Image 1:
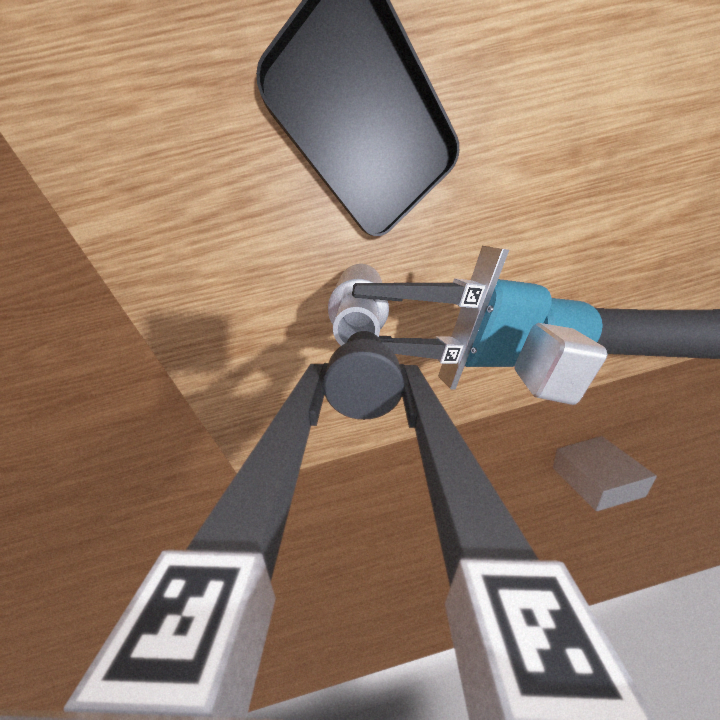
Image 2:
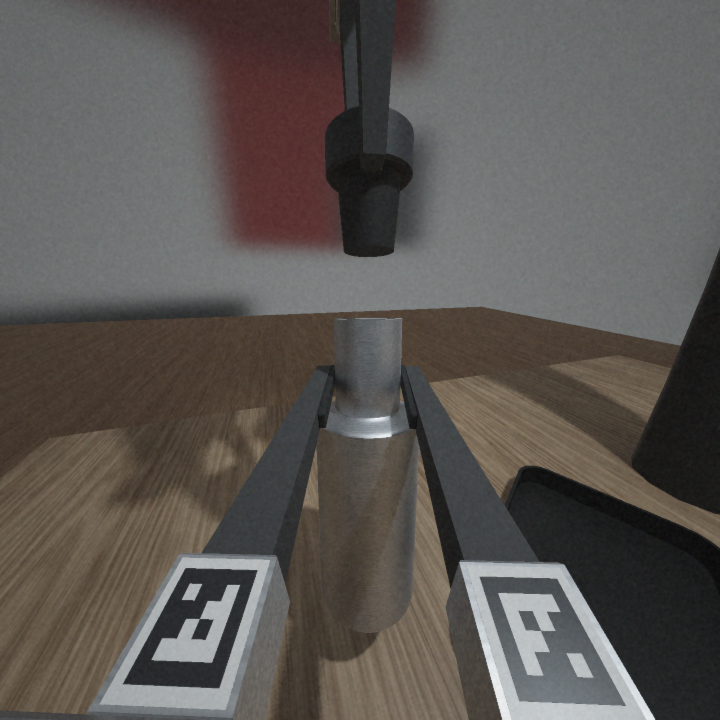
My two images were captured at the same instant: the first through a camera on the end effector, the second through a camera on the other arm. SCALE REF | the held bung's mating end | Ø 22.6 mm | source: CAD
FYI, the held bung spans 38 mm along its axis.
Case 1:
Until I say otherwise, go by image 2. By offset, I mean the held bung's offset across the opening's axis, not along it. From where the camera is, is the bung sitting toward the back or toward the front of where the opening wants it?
front
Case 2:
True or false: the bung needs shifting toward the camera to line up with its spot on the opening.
False
